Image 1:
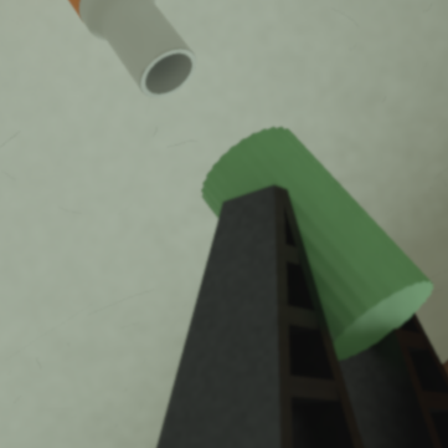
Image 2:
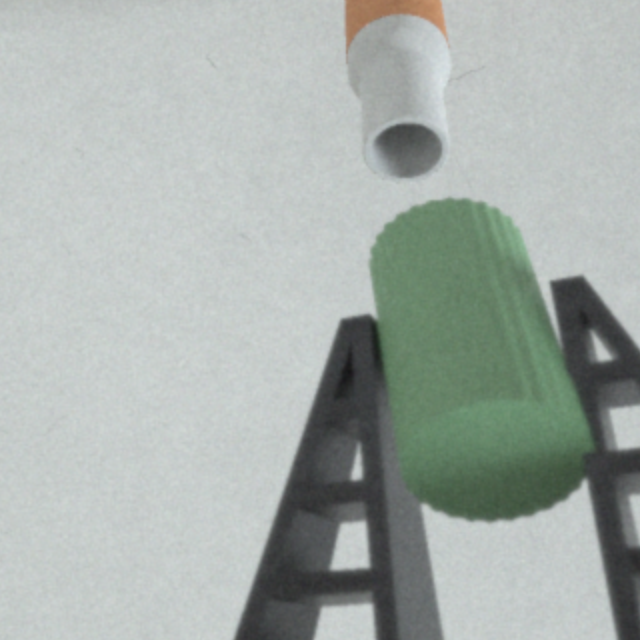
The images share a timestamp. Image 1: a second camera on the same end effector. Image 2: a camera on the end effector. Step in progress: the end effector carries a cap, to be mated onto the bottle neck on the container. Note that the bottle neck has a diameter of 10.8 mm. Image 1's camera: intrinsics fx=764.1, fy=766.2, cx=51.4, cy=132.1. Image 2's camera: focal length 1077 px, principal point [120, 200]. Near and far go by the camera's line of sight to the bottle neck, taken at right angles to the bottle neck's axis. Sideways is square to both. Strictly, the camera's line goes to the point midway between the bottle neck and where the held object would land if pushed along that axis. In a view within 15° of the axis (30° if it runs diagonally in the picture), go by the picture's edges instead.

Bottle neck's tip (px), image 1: [168, 74]
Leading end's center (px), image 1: [247, 167]
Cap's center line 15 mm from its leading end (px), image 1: [310, 241]
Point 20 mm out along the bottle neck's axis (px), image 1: [230, 157]
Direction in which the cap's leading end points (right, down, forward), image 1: [-0.44, -0.67, 0.60]
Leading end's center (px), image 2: [445, 258]
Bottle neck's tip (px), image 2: [406, 151]
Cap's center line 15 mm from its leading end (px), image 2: [469, 353]
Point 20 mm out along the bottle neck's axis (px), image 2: [416, 257]
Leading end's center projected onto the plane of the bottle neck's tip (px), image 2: [431, 142]
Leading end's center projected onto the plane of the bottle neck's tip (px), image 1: [181, 78]

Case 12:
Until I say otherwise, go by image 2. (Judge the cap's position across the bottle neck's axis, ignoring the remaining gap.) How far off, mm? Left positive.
-3.1 mm

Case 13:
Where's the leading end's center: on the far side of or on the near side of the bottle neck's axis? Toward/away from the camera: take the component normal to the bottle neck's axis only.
Near side

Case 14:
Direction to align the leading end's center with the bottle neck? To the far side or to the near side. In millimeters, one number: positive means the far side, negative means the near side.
0.8

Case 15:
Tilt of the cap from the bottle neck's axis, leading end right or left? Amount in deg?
Left, 4 degrees

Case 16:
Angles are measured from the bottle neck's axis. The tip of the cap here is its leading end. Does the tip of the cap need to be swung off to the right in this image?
Yes.

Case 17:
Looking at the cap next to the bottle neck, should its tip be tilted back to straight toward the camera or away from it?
Its tip should be tilted back toward the camera.

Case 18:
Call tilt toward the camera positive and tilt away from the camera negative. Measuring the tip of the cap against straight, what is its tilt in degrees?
-3°
